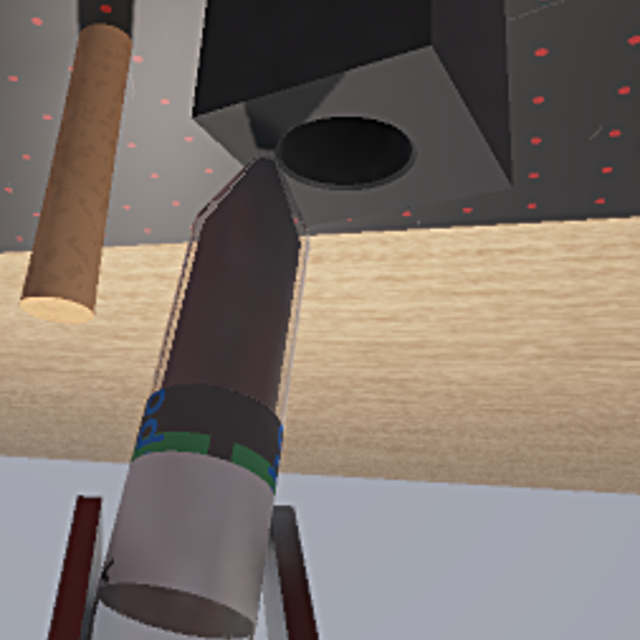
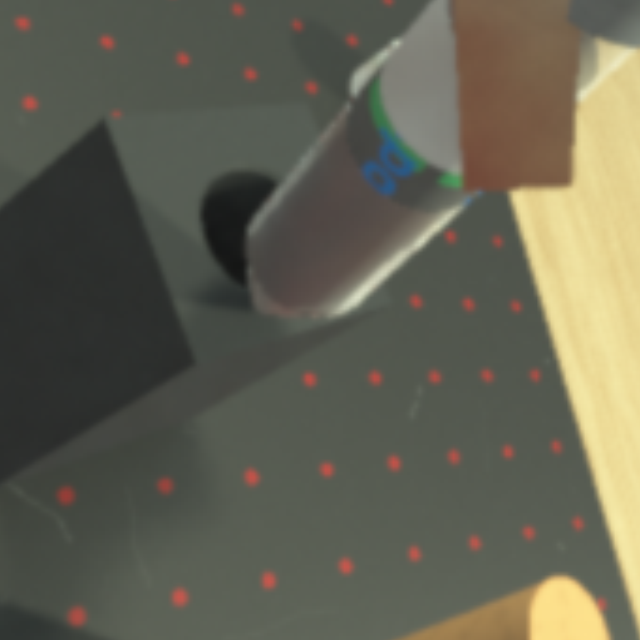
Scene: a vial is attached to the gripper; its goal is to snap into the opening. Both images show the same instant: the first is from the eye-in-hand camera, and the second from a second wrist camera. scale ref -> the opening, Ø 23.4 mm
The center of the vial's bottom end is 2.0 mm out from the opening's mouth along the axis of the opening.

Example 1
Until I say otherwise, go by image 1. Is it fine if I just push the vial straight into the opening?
No. Swing the vial's tail end 4 deg to the right and 16 deg further from the camera, pivoting on its tip. Shift the vial 13.9 mm to the right. Then push it straight in.
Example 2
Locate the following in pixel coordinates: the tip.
[265, 163]
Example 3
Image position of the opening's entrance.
[344, 156]
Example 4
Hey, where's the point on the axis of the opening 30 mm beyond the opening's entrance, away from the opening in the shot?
[337, 314]
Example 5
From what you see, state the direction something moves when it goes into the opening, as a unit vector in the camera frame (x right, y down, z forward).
[0.12, -0.93, 0.36]
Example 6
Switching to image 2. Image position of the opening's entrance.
[262, 229]
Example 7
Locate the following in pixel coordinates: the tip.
[267, 299]
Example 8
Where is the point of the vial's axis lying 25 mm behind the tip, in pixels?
[330, 233]
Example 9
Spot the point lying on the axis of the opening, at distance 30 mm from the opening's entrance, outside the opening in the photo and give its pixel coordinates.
[381, 149]
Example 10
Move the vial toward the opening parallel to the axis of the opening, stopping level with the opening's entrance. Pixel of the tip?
[259, 304]
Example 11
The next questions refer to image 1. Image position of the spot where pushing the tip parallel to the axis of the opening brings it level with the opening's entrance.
[266, 153]
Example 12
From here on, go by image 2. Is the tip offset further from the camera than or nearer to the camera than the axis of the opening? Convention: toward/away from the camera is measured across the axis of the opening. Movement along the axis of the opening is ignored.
nearer
